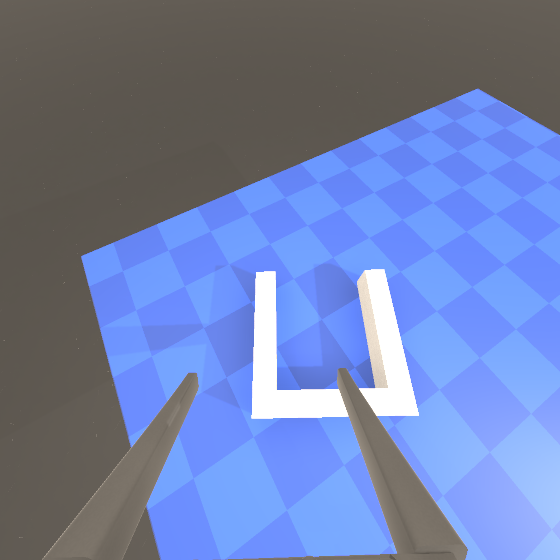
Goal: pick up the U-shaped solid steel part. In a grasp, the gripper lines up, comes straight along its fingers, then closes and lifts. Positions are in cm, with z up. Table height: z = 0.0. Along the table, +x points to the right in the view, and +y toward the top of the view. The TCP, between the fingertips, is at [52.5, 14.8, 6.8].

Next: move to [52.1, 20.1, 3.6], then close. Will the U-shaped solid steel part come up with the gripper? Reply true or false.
false

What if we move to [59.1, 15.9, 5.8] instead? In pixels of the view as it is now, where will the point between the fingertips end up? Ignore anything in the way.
[349, 363]

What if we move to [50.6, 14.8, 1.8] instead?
[251, 380]

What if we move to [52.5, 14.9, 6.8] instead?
[267, 376]

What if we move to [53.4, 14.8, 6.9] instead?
[280, 378]

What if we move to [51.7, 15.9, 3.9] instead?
[260, 365]

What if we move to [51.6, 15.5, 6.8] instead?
[257, 367]

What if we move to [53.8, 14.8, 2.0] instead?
[284, 380]

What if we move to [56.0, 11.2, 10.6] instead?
[327, 446]
